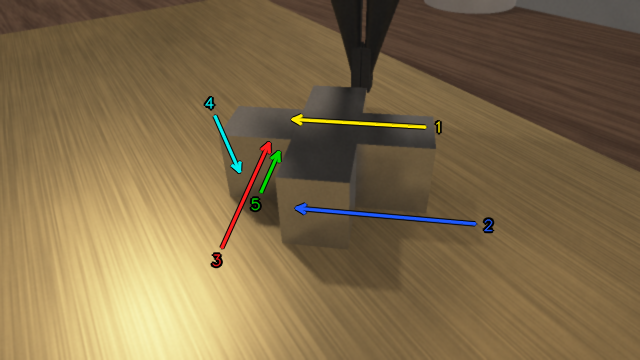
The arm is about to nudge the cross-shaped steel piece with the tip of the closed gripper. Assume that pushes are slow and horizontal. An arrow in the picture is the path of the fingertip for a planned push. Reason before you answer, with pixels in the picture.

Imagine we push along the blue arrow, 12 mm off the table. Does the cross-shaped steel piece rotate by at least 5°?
Center of mass: (328, 157)
Path: (474, 223) to (296, 208)
Looking along the push, its line passes 31 mm left of the center of mass.
Pushing on the left turns it clockwise.
Answer: Yes
